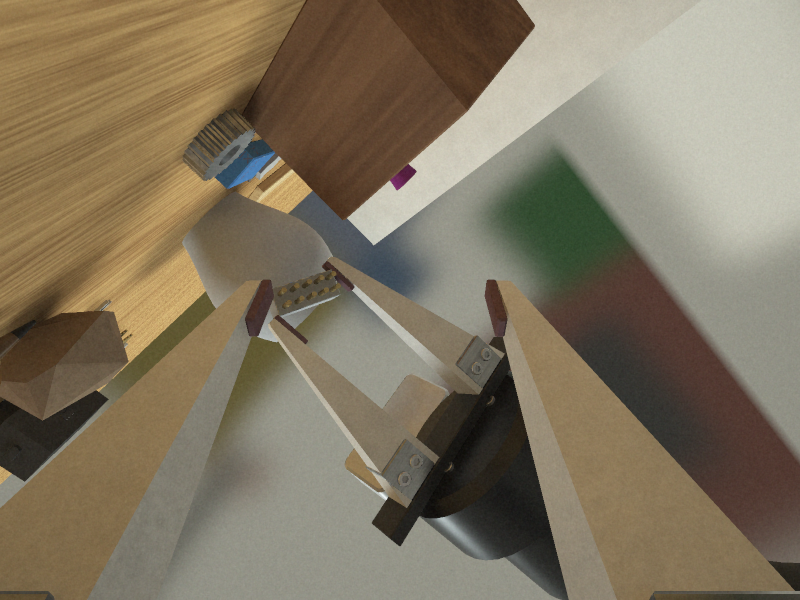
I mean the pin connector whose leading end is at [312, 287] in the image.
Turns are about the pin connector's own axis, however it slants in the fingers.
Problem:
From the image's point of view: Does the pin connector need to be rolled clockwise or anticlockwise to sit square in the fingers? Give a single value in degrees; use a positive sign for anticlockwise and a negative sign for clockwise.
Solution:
28
